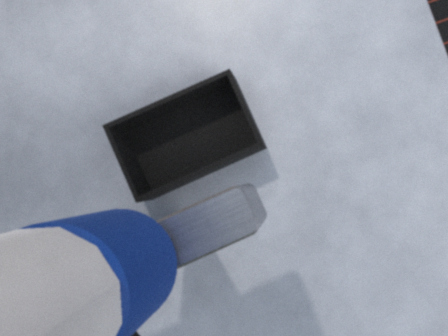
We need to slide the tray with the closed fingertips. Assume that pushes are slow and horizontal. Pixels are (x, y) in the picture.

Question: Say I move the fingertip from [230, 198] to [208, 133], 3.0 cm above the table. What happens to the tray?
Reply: It slides, and turns counterclockwise by about 20° (seen from above).
